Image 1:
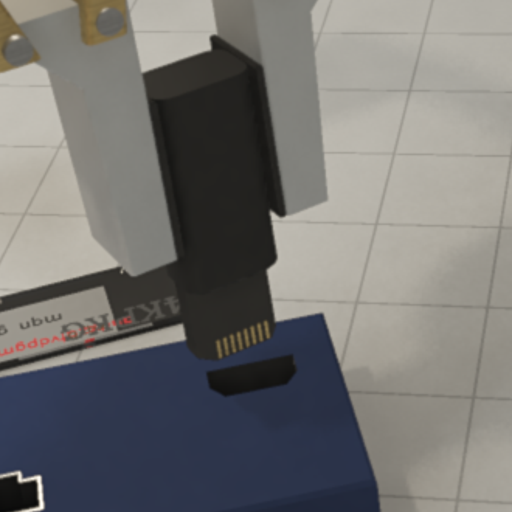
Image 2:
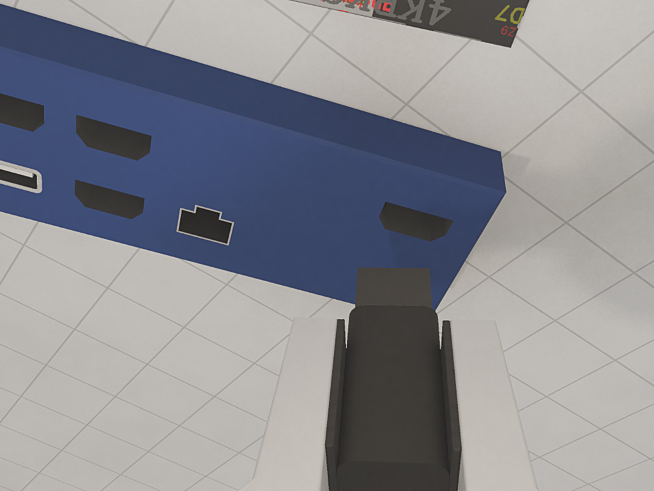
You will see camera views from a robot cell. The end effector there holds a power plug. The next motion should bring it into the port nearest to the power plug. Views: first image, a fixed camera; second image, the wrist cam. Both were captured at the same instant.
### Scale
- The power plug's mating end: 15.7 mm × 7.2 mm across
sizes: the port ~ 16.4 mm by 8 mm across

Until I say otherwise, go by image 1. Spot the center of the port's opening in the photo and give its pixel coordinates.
[252, 376]
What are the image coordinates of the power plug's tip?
[235, 341]
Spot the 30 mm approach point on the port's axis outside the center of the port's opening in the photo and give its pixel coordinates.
[233, 244]
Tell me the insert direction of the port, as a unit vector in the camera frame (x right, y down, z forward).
[0.10, 0.86, 0.50]
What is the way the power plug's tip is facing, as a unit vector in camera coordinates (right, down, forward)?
[0.13, 0.91, 0.40]
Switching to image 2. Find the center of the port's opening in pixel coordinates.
[413, 223]
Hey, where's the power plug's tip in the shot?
[393, 279]
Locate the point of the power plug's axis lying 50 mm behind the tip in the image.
[392, 473]
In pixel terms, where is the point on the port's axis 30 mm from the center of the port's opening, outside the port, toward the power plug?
[412, 322]
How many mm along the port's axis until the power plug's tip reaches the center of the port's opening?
14 mm
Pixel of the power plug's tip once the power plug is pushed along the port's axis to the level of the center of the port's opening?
[395, 238]
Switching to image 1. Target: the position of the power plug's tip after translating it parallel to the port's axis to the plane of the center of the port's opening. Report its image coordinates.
[244, 400]
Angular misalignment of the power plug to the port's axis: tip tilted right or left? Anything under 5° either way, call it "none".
none
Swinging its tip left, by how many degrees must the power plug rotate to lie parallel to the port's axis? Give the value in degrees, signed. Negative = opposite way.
1
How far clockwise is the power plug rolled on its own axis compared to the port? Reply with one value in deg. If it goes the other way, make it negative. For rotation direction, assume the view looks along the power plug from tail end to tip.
-19
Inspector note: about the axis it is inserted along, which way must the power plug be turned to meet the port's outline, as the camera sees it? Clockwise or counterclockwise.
clockwise
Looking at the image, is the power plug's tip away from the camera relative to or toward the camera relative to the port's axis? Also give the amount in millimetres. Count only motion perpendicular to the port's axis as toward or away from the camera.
toward, 6 mm
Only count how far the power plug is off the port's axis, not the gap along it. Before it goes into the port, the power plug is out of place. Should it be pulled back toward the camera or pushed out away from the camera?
Pushed out
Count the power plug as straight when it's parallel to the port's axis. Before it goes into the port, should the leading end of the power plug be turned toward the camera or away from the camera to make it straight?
away
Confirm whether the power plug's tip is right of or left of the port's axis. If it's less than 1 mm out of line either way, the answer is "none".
left
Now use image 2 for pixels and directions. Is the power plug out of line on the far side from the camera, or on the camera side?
On the far side from the camera, 5 mm.
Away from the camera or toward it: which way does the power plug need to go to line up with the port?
toward
